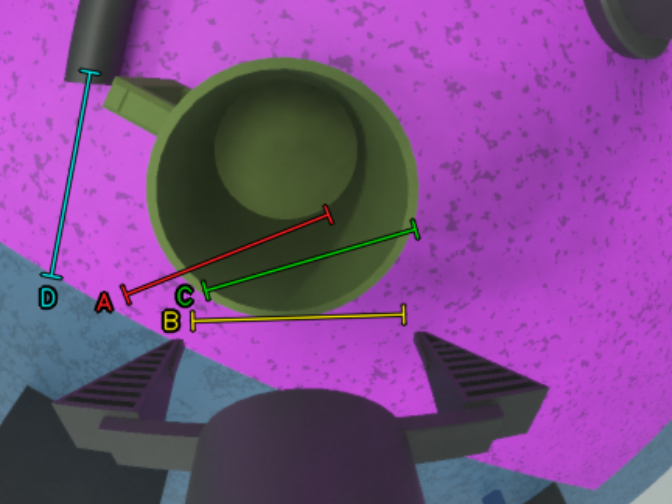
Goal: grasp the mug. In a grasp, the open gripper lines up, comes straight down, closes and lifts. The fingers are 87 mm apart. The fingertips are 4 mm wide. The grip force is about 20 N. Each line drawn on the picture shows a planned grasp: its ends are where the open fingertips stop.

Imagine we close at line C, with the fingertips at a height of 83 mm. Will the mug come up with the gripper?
No.
